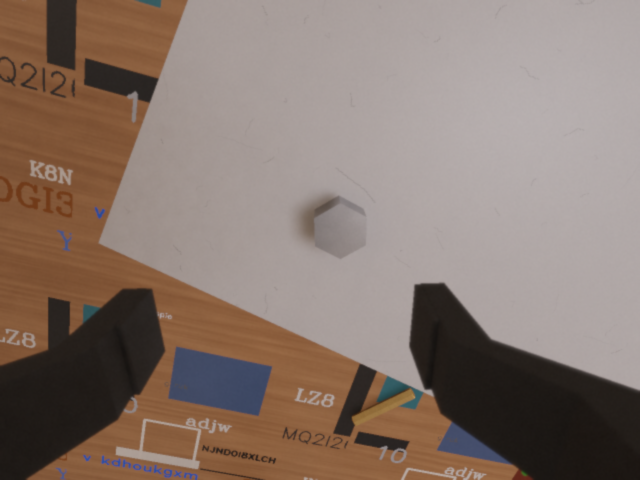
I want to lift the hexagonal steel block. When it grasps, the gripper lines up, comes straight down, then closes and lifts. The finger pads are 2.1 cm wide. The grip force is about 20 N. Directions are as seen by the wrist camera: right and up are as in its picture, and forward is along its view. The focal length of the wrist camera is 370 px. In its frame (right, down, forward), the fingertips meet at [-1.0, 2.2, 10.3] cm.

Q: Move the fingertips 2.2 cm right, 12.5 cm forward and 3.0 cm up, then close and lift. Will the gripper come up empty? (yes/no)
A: no

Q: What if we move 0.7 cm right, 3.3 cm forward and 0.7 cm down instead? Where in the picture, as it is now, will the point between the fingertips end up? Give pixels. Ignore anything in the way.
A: [311, 319]

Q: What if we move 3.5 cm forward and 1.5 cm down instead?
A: [294, 337]

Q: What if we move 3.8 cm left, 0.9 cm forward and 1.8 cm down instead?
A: [162, 369]

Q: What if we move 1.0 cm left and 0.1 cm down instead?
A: [248, 320]

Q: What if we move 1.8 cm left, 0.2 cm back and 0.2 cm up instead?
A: [218, 311]

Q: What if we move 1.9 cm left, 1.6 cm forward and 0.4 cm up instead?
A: [231, 294]

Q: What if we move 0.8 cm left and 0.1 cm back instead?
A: [256, 319]
